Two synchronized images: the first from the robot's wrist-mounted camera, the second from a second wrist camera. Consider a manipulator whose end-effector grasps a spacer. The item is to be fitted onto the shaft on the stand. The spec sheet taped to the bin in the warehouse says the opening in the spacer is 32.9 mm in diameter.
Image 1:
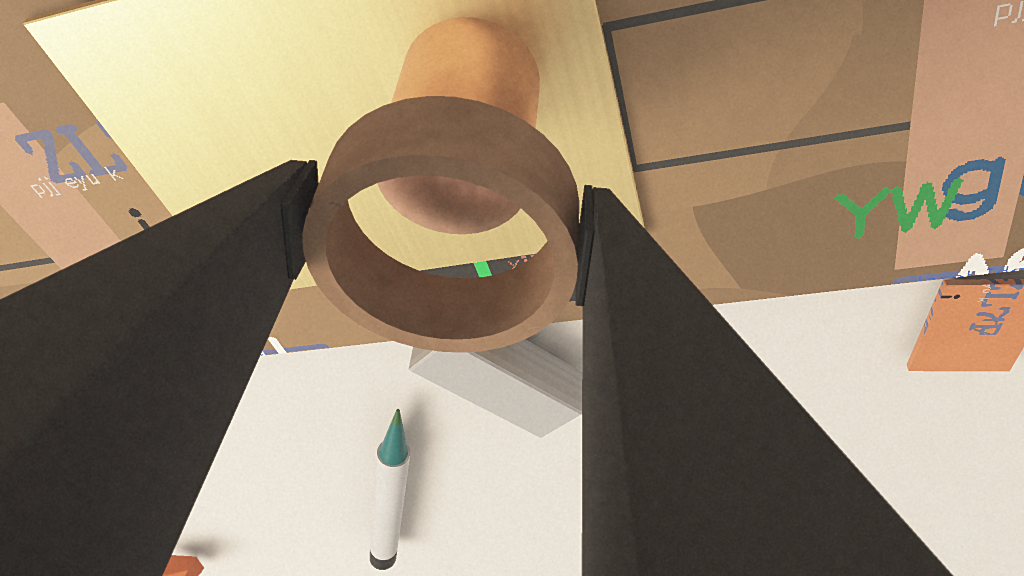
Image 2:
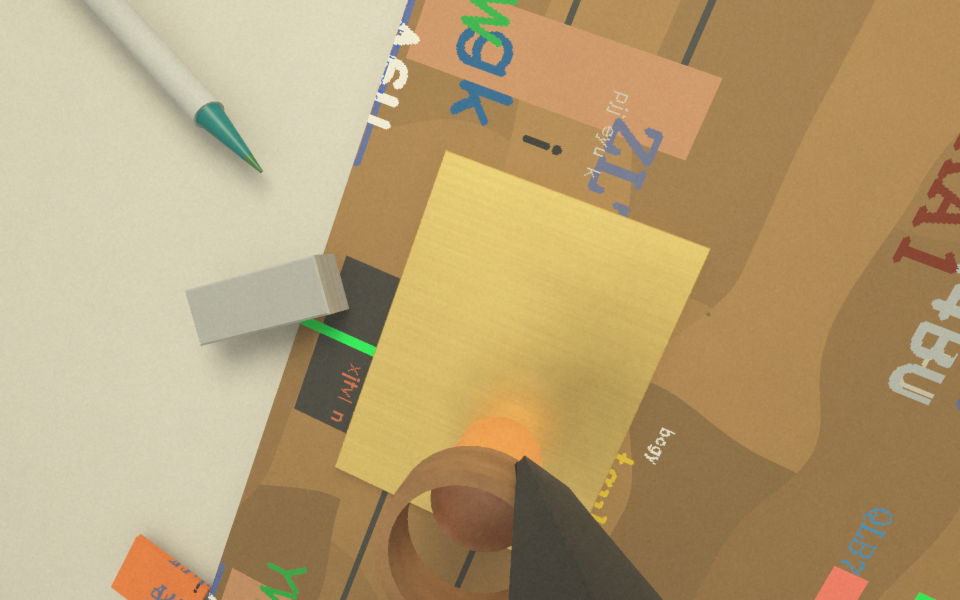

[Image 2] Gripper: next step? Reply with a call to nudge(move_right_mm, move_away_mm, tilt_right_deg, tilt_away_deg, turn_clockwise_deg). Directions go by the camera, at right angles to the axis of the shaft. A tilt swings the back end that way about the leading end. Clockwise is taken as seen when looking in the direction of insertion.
nudge(-0.9, -1.5, -1, 0, 0)

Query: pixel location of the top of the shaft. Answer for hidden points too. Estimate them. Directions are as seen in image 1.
[451, 177]

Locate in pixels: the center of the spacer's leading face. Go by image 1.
[452, 204]

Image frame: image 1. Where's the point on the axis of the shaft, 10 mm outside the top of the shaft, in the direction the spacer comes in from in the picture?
[443, 218]

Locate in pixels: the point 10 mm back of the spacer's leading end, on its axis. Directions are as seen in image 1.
[443, 248]

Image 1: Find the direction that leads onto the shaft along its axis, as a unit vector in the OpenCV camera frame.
[0.08, -0.73, 0.68]

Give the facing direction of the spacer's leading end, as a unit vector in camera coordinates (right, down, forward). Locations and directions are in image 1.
[0.08, -0.73, 0.68]

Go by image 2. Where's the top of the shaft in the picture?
[480, 503]

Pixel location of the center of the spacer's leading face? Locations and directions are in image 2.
[475, 526]

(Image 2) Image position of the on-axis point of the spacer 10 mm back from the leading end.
[466, 551]

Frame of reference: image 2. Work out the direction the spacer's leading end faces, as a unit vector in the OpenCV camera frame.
[0.18, -0.12, 0.97]

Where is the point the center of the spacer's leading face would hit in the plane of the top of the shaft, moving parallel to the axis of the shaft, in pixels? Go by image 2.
[482, 509]

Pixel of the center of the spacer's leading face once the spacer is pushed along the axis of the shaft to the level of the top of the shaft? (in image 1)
[458, 170]
